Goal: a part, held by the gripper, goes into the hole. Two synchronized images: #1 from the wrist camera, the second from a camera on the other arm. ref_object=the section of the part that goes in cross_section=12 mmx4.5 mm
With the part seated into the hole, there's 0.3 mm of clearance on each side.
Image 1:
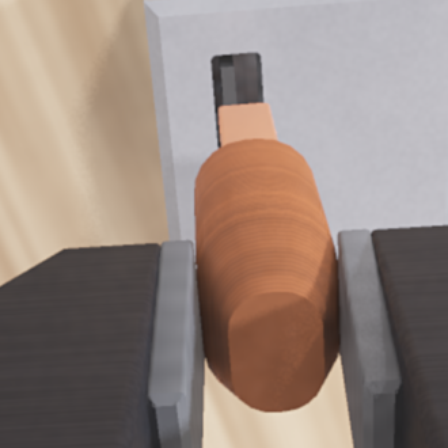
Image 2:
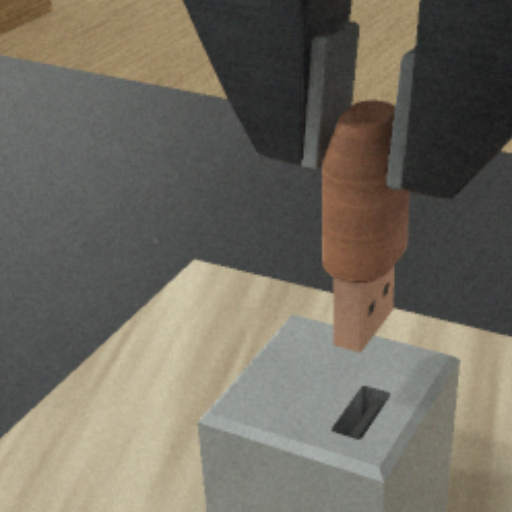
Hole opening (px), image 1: [239, 114]
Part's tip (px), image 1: [248, 168]
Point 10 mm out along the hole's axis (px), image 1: [244, 146]
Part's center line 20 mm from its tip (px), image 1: [262, 263]
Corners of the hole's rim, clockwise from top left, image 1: [210, 55], [261, 51], [267, 170], [219, 173]
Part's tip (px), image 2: [363, 328]
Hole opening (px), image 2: [361, 411]
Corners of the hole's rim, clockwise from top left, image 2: [362, 384], [392, 393], [360, 440], [329, 431]
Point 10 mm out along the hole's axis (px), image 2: [362, 360]
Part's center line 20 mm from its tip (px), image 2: [366, 206]
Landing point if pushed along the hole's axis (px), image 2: [361, 411]
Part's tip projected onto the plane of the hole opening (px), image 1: [239, 114]

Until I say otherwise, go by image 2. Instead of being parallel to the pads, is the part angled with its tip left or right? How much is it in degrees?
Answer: 3° right

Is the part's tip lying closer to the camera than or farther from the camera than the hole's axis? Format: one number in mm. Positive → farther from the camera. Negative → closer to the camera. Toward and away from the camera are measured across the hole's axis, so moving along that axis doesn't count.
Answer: 0.0

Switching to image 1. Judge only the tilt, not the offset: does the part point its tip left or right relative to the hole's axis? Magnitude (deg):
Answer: 0°
